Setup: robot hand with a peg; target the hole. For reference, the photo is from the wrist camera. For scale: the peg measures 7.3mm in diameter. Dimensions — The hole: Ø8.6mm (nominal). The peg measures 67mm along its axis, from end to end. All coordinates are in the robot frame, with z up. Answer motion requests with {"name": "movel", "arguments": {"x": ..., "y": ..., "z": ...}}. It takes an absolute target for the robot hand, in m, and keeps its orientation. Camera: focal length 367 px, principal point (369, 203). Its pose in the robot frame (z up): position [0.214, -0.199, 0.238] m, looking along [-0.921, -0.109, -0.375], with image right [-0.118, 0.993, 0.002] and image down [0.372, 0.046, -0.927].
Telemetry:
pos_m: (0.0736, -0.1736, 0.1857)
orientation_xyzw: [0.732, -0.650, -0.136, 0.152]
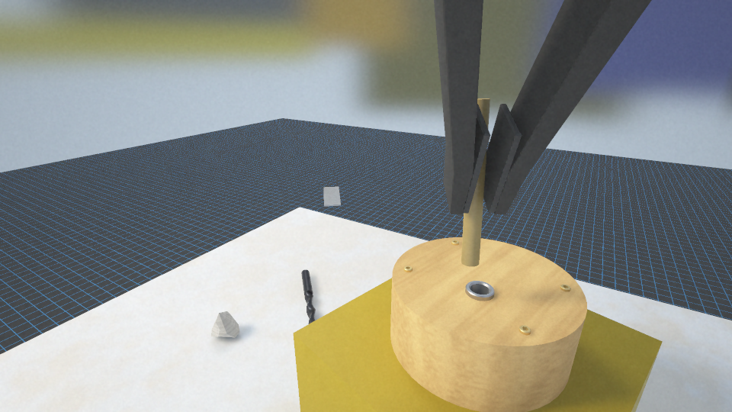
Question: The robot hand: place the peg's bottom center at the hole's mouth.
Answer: {"name": "movel", "arguments": {"x": 0.0651, "y": -0.1661, "z": 0.1676}}
